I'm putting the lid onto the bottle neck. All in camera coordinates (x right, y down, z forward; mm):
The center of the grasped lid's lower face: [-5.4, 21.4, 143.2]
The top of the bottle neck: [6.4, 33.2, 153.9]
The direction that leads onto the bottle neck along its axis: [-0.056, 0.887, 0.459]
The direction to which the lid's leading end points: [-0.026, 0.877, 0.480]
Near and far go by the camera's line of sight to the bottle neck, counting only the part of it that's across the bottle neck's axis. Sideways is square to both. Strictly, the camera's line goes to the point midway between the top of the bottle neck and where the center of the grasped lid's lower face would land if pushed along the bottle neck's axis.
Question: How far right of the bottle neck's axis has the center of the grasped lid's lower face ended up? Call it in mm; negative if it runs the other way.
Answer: -12
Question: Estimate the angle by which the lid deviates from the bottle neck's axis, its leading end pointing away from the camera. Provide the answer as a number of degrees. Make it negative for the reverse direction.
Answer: 1
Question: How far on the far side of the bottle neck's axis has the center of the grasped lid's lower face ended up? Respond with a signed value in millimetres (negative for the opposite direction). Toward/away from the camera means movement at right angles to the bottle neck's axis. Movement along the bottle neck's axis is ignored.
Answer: -5
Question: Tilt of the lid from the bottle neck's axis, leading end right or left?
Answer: right
